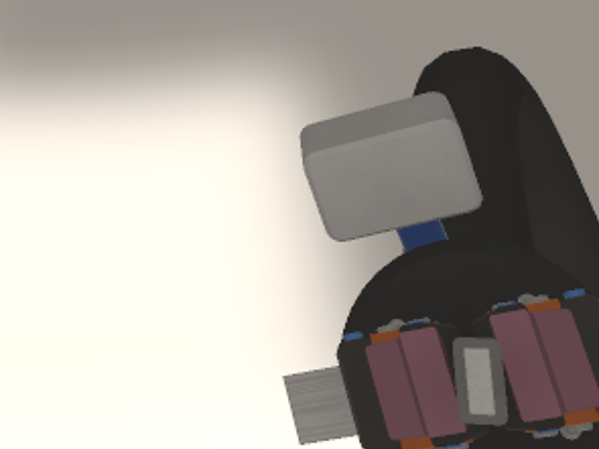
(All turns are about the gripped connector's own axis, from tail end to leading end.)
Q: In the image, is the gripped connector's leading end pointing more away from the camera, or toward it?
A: Toward

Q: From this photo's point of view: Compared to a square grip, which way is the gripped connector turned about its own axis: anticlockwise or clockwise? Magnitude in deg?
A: Clockwise, 12°

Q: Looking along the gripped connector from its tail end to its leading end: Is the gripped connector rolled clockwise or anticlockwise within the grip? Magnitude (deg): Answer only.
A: Anticlockwise, 12°
